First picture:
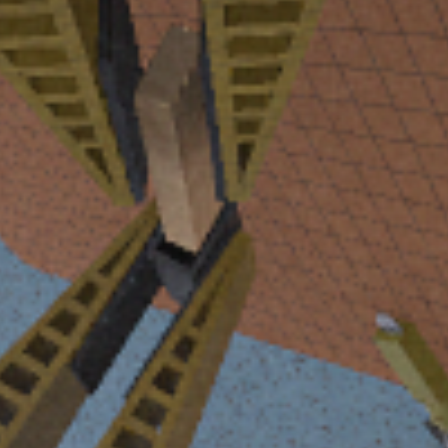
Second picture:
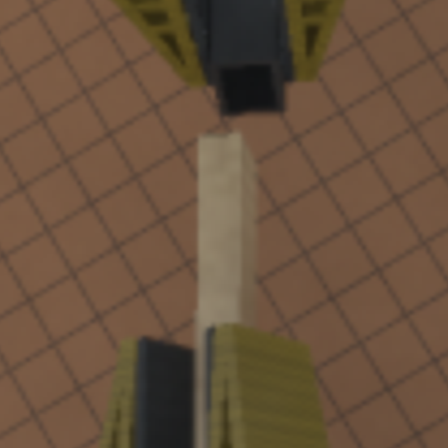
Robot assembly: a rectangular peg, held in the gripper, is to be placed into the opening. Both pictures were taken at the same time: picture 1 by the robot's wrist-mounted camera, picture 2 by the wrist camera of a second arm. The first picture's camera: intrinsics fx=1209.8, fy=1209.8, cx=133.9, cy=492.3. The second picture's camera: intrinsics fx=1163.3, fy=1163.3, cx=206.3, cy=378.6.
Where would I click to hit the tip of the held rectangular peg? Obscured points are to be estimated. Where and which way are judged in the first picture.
x=197, y=217

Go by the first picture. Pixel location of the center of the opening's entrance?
x=191, y=227

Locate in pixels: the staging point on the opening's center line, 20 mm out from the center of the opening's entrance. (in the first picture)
x=174, y=183

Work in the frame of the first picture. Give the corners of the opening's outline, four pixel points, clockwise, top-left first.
x=192, y=186, x=228, y=205, x=190, y=269, x=154, y=249

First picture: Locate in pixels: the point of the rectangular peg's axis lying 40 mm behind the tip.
x=175, y=88

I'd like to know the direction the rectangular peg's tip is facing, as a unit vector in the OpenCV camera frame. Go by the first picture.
[0.12, 0.21, 0.97]

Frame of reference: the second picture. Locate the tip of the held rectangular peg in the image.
x=228, y=147

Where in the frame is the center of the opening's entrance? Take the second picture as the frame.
x=248, y=89

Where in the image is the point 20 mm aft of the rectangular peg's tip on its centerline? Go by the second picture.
x=227, y=286

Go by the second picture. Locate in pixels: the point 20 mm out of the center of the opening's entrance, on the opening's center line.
x=247, y=220

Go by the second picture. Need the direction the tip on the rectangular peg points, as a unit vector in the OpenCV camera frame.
[0.01, -0.99, 0.16]

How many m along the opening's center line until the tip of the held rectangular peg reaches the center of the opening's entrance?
0.0091 m

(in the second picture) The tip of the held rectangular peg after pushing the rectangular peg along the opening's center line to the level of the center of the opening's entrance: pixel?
x=229, y=88

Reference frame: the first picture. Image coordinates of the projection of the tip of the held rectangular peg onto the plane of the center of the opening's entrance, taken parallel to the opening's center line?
x=203, y=236

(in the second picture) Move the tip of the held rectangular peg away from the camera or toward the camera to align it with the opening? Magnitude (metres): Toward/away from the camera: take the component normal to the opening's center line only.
Away, 0.0001 m

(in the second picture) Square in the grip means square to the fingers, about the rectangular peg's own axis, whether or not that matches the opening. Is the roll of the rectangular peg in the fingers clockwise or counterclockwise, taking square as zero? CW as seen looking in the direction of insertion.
Clockwise

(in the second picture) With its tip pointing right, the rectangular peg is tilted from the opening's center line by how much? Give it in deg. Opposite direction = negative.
0

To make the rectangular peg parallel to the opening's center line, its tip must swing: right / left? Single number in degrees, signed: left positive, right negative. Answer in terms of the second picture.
0

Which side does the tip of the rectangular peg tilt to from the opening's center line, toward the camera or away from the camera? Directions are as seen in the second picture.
Toward

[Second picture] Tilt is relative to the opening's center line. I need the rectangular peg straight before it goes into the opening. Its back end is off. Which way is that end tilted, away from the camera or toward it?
Away from the camera.

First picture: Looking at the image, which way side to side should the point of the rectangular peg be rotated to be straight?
Right

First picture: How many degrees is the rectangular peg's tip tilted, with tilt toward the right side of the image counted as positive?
-4°
